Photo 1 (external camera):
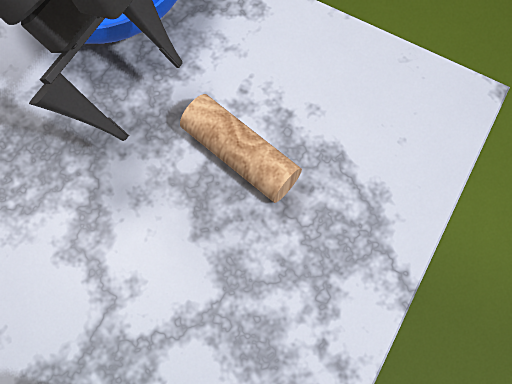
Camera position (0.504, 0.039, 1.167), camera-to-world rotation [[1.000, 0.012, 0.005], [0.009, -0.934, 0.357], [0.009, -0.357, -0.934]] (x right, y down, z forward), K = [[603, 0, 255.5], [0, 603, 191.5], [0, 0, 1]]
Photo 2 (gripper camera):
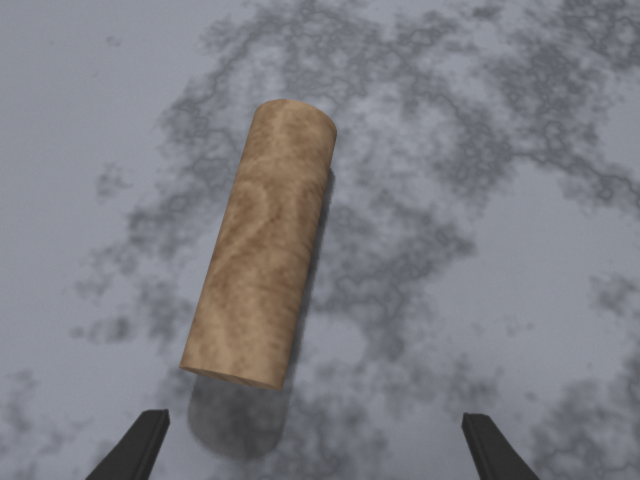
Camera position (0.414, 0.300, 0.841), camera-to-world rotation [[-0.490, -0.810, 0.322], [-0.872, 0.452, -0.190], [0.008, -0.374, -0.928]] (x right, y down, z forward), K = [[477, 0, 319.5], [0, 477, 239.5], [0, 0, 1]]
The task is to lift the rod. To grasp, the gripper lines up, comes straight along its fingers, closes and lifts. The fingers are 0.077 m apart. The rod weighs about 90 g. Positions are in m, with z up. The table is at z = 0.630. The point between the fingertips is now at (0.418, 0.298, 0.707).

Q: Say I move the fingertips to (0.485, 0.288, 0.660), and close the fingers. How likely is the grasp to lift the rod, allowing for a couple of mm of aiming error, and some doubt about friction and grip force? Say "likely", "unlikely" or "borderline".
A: borderline

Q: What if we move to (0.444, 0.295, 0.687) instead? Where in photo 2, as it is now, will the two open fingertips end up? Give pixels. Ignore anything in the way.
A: (163, 335) and (403, 338)

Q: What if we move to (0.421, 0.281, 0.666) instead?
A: (244, 385) and (463, 388)
